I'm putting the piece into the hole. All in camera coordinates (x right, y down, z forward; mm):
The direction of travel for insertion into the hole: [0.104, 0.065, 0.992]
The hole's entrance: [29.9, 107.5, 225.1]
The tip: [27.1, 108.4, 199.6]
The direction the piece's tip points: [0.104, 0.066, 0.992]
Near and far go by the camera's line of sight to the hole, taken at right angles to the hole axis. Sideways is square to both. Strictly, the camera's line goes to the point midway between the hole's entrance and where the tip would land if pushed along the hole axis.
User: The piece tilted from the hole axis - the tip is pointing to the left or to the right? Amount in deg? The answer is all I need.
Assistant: 0 degrees

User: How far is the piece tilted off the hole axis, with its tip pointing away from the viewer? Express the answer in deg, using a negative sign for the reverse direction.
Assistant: 0

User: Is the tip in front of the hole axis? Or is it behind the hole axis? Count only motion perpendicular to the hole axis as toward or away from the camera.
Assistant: Behind

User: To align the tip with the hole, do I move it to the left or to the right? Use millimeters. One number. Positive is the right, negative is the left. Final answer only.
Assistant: 0.4
